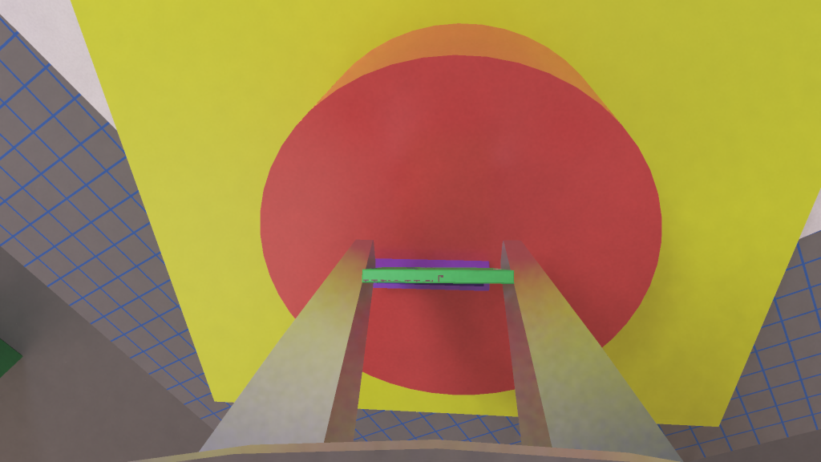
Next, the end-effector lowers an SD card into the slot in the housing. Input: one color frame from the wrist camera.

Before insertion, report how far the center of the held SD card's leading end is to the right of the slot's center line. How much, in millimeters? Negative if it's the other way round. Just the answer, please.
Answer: 1.6
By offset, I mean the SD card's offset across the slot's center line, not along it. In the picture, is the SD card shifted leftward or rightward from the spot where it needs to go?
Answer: It's shifted rightward.
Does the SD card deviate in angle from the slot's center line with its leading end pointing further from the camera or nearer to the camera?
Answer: further
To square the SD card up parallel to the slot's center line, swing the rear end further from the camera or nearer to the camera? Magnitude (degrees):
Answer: 34.5° further
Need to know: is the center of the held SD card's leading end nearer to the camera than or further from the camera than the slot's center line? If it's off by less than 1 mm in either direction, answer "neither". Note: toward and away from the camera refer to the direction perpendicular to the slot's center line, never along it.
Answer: nearer
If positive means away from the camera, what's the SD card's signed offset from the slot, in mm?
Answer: -3.4 mm
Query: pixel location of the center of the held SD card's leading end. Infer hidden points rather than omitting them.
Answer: x=437, y=272
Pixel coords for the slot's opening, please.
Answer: x=429, y=280
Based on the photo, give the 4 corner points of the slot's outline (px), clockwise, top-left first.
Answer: x=376, y=273, x=484, y=276, x=483, y=286, x=376, y=283
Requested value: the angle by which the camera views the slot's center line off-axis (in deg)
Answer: 36.8
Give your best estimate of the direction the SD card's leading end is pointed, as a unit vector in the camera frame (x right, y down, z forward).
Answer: [0.04, 0.06, 1.00]
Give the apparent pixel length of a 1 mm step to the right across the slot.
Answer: 4.4
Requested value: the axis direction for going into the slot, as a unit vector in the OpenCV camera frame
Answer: [0.09, -0.51, 0.86]
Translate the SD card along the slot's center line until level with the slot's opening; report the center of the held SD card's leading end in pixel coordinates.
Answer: x=438, y=268
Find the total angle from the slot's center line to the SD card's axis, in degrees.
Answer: 34.5
